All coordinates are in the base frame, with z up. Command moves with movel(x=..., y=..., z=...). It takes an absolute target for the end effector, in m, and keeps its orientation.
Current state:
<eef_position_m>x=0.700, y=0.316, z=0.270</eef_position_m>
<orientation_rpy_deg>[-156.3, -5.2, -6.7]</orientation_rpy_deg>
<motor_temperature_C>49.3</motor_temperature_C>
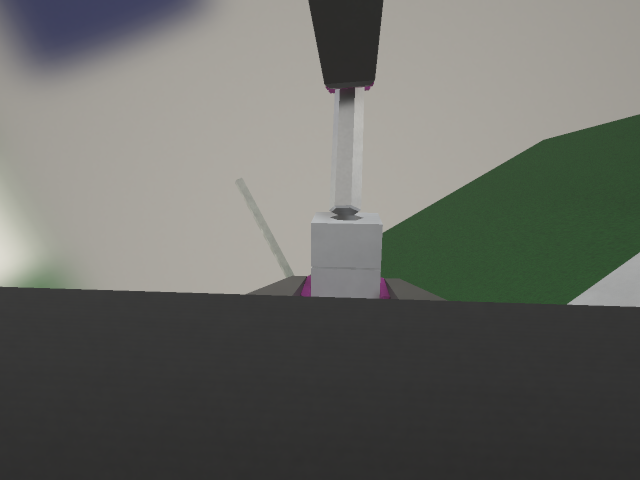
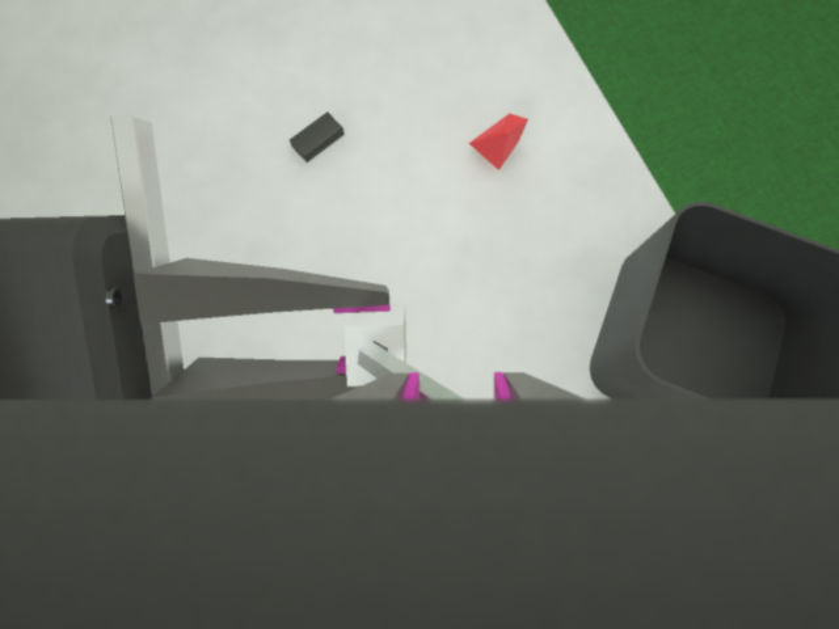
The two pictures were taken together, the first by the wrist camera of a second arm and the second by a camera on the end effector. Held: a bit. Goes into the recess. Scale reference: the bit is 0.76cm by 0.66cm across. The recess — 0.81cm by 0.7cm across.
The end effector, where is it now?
x=0.700, y=0.316, z=0.270

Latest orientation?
[-156.3, -5.2, -6.7]
